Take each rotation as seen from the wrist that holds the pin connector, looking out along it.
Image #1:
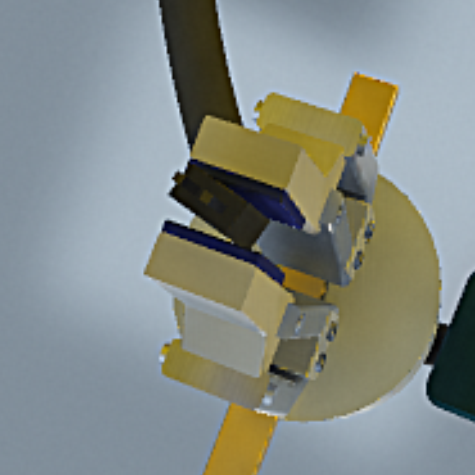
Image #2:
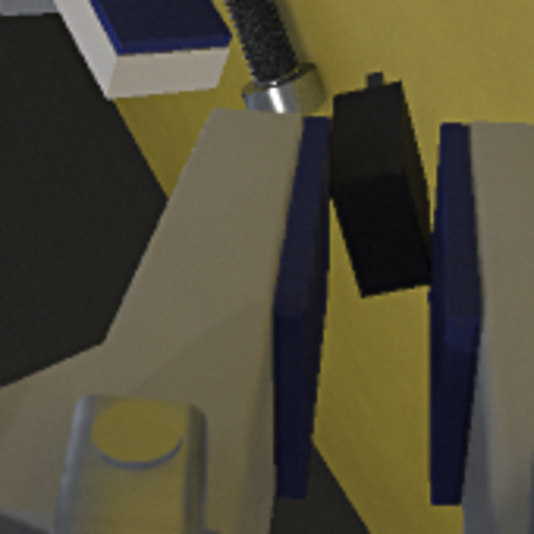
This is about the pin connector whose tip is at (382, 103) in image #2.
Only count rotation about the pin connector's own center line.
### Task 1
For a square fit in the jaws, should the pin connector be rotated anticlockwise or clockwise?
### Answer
Clockwise
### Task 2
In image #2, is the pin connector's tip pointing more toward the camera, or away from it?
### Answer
Away
